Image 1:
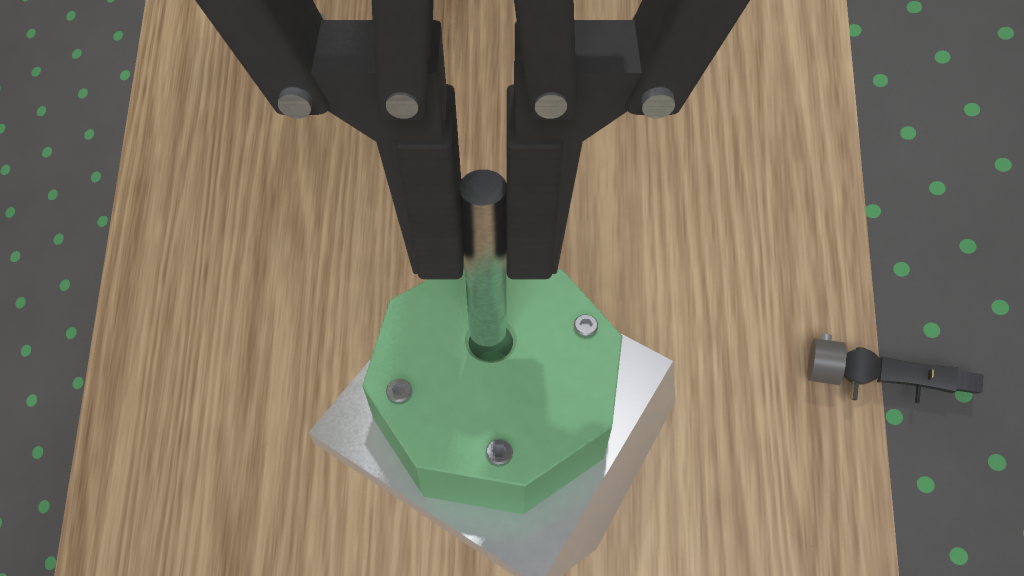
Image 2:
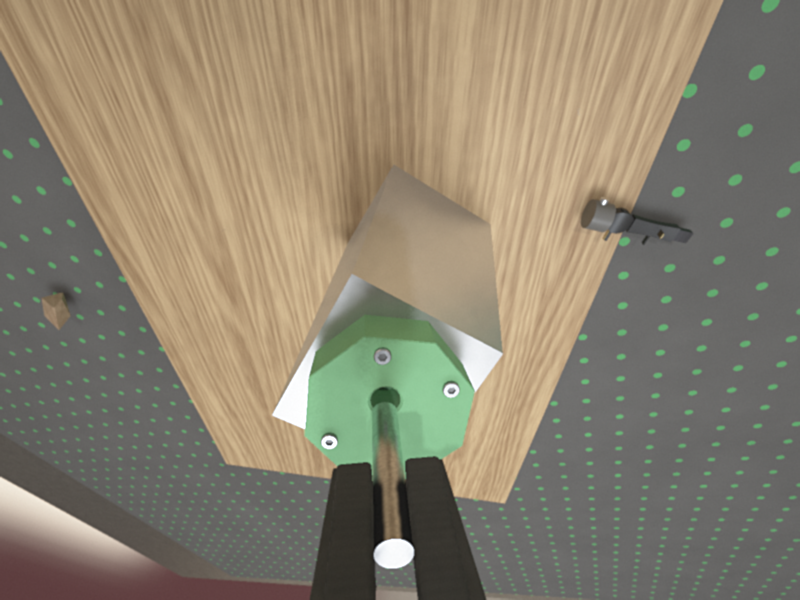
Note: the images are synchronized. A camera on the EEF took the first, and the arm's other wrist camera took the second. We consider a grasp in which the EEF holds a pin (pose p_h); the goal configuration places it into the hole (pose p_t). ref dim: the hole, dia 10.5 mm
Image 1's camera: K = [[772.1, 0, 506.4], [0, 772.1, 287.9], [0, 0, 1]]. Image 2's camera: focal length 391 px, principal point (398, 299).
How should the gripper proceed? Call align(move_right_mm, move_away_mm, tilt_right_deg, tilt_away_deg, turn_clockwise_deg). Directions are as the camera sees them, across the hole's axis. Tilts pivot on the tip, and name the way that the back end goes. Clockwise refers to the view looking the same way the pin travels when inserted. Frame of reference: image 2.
align(0.6, -0.7, 0, 0, 0)
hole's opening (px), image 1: (490, 340)
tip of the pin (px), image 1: (487, 330)
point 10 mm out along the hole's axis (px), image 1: (490, 317)
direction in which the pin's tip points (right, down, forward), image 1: [0.00, 0.56, 0.83]
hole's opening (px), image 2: (385, 401)
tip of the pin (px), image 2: (384, 413)
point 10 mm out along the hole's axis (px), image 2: (386, 419)
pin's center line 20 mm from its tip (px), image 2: (387, 456)
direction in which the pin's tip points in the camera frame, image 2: [-0.08, -0.34, 0.94]
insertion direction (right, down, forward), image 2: [-0.07, -0.34, 0.94]
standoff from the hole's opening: 5.5 mm
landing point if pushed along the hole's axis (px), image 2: (383, 403)
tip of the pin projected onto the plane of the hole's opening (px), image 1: (488, 342)

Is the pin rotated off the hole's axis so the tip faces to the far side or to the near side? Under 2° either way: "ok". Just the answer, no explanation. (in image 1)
ok
